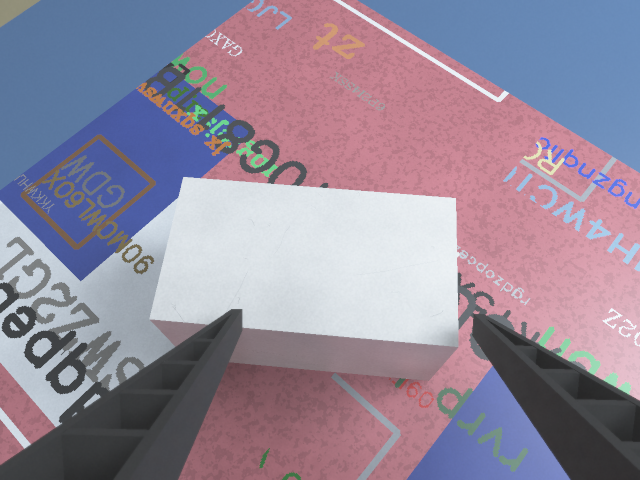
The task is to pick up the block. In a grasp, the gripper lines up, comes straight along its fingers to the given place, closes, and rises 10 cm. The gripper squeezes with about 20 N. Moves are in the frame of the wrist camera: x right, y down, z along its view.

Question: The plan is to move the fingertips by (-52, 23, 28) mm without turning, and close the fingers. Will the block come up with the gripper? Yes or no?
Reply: No

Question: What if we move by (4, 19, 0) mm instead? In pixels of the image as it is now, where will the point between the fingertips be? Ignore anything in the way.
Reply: (370, 387)

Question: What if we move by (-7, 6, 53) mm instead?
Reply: (329, 316)

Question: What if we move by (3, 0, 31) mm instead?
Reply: (361, 308)

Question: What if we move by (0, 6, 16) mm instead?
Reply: (353, 332)
